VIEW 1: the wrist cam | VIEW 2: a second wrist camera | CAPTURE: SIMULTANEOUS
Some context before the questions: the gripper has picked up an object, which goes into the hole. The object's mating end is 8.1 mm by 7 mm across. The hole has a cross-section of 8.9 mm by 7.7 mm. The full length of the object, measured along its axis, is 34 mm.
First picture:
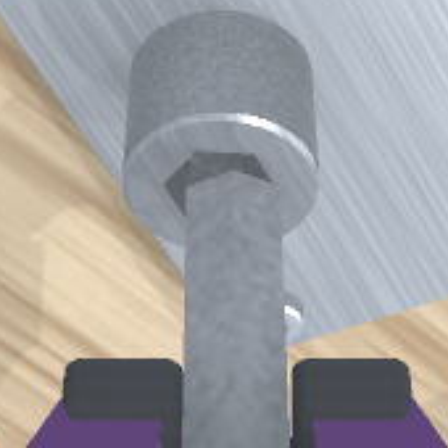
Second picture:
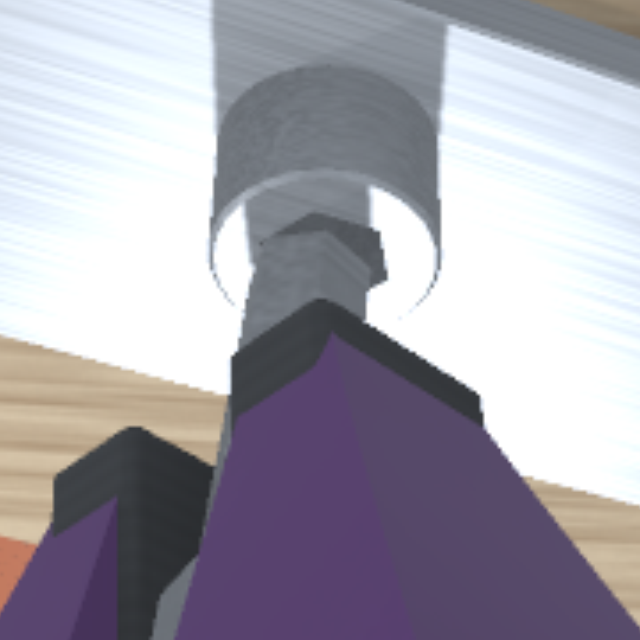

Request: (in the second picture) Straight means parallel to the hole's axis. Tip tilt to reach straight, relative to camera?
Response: 4° toward the camera.
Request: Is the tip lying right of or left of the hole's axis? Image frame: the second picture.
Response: Left
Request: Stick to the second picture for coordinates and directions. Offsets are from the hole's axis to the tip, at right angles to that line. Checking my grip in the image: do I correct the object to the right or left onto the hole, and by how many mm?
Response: Right, 0.9 mm
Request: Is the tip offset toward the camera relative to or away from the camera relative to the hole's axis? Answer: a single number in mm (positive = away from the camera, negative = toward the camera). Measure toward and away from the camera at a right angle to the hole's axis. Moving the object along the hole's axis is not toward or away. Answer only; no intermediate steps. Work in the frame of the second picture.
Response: 0.4
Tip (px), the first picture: (233, 197)
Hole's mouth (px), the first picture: (220, 188)
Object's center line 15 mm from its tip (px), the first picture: (235, 398)
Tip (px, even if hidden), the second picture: (310, 271)
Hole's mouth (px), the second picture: (324, 261)
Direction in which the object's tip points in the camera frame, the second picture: [0.11, -0.70, 0.71]
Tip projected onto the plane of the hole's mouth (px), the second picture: (310, 265)
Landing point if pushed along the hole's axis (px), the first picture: (233, 191)
